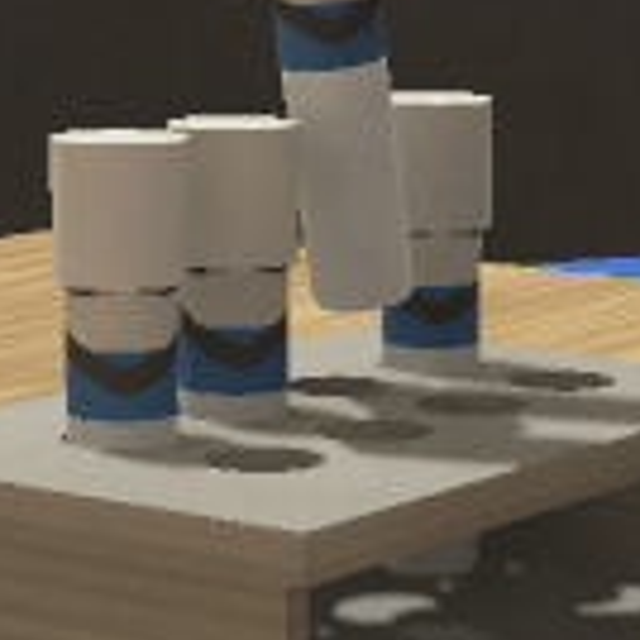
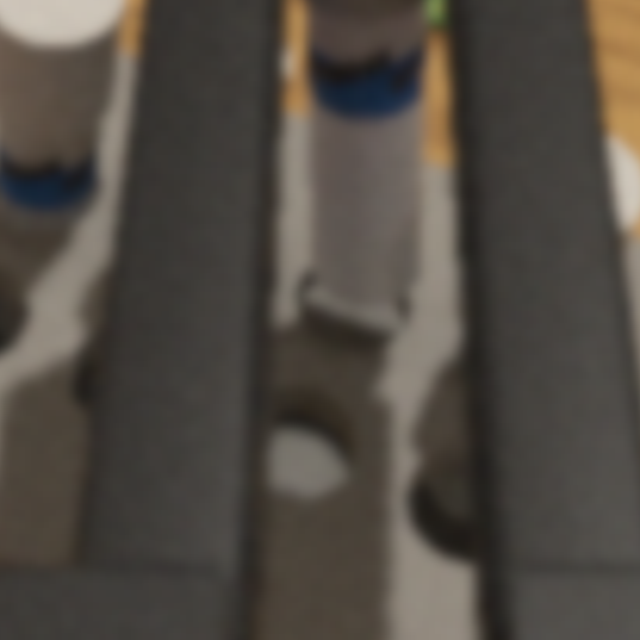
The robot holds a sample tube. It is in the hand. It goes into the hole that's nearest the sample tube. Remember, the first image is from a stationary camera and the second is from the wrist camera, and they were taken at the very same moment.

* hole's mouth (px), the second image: [353, 300]
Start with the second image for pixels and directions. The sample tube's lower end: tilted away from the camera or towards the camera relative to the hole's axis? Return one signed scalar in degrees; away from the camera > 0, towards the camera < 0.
-3
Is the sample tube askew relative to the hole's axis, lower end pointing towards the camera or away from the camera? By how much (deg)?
3 degrees towards
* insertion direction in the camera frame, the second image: [-0.13, 0.74, 0.66]
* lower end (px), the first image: [364, 298]
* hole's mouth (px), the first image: [336, 386]
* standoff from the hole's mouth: 9.2 mm
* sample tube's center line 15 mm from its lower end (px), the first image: [345, 156]
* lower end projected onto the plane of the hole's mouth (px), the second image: [354, 325]
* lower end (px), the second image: [367, 269]
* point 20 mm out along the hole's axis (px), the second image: [383, 173]
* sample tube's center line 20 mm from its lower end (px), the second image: [366, 118]
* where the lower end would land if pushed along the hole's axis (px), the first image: [363, 387]
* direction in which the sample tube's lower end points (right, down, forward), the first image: [0.11, 0.94, 0.31]
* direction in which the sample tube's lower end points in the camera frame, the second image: [0.02, 0.80, 0.60]
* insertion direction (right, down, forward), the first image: [-0.01, 0.98, 0.20]
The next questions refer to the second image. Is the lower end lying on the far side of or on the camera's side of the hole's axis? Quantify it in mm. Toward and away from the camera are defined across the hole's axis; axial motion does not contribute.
2.9 mm to the camera's side
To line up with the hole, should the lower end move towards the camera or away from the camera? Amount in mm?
2.9 mm away
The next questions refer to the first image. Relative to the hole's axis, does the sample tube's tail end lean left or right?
left
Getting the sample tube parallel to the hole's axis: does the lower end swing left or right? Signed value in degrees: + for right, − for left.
-7
